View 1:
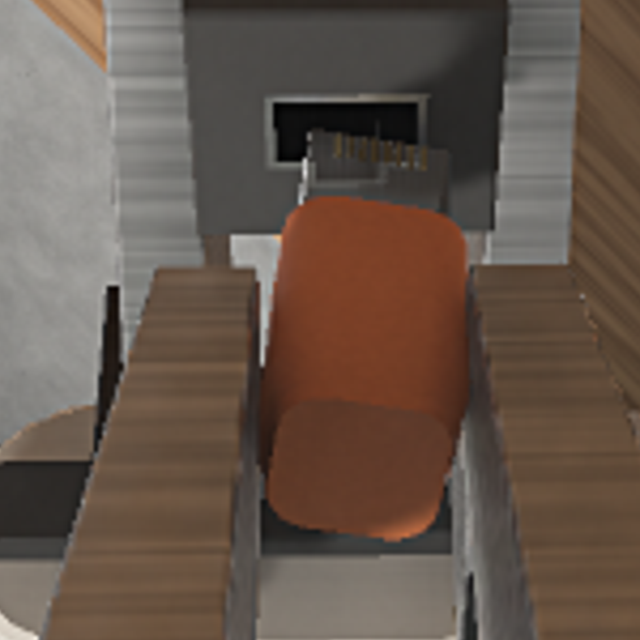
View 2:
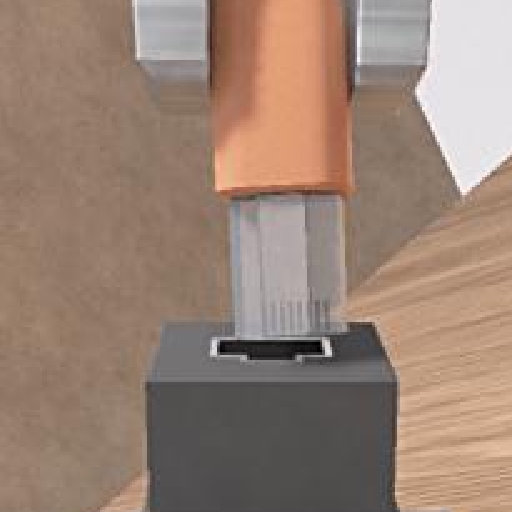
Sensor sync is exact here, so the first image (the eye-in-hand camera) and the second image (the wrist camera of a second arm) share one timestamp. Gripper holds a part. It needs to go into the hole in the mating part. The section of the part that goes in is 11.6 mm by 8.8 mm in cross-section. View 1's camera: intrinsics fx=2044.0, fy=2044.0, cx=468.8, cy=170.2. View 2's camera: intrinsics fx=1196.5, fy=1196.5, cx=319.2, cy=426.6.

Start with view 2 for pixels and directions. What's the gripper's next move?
Swing the part's rear end 2.9 degrees to the right and 13.6 degrees toward the viewer, pivoting on its tip. Turn it 8.9 degrees anticlockwise, as seen from its rear end. Move the part 2 mm to the left and 3 mm away from the viewer. Then push it straight in.
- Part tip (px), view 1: (374, 172)
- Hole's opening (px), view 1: (346, 131)
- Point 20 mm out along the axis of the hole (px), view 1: (347, 312)
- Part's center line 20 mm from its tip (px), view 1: (367, 308)
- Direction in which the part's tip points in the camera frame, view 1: [-0.01, -0.51, 0.86]
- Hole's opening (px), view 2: (270, 347)
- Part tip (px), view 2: (292, 336)
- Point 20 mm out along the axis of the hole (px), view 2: (271, 165)
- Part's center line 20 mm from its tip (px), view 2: (284, 150)
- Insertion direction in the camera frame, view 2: [-0.01, 0.95, 0.31]
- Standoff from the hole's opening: 2 mm
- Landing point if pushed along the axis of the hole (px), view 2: (292, 353)
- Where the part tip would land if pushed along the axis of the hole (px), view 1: (374, 156)
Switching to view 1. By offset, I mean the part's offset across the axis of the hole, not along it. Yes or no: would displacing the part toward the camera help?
Yes
